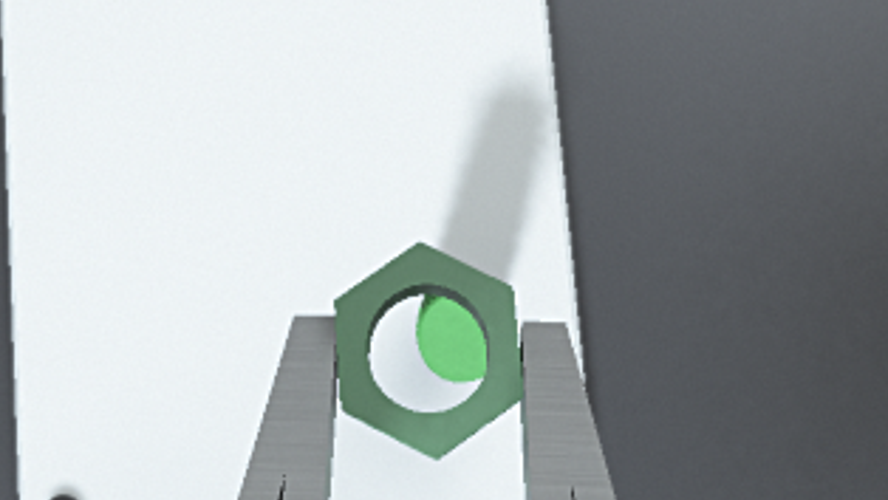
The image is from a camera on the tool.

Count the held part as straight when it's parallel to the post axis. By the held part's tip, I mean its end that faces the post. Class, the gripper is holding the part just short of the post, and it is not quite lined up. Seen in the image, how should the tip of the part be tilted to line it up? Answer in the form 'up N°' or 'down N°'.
up 10°
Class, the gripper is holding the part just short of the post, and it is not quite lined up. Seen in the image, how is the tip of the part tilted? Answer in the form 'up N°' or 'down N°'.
down 10°
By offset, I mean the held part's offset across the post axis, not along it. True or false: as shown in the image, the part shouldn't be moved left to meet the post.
True
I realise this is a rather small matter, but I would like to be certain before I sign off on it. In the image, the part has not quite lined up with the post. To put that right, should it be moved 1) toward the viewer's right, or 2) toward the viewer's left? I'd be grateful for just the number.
1
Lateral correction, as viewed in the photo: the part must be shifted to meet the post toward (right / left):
Right
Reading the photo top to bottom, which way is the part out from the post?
Toward the top
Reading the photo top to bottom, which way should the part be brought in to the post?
Toward the bottom
